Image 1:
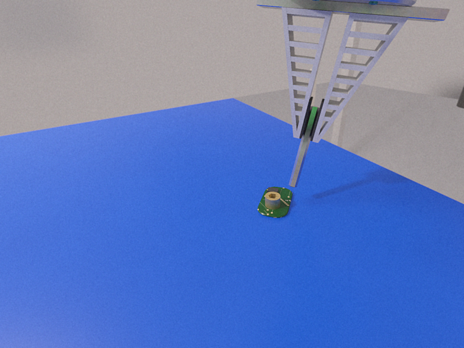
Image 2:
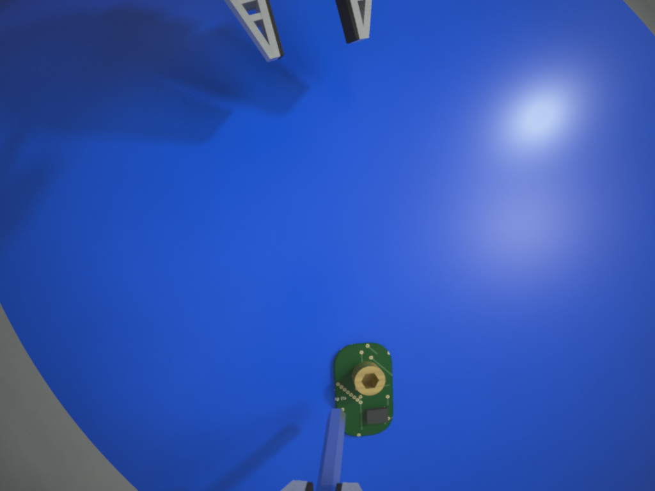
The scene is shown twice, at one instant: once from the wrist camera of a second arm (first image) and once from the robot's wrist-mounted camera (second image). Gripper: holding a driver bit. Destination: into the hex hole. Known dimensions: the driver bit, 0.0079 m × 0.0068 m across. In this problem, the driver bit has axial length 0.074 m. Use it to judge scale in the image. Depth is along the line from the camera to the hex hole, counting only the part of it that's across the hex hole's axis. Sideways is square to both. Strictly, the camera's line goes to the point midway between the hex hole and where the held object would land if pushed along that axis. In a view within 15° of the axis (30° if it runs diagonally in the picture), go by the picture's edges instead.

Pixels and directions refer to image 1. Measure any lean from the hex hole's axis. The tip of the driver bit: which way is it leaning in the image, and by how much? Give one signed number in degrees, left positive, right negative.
12°
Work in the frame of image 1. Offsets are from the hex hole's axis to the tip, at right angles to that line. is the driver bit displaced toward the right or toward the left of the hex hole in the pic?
toward the right
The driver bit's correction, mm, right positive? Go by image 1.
-18 mm
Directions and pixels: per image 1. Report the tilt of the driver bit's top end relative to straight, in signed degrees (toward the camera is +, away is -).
-19°
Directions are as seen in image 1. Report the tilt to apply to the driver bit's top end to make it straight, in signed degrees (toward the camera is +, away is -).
+19°
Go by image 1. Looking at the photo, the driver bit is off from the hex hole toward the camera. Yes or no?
No
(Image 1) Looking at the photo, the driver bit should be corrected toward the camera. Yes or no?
Yes
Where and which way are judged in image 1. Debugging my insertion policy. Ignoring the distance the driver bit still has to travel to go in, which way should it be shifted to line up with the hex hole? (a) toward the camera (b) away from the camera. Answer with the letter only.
a
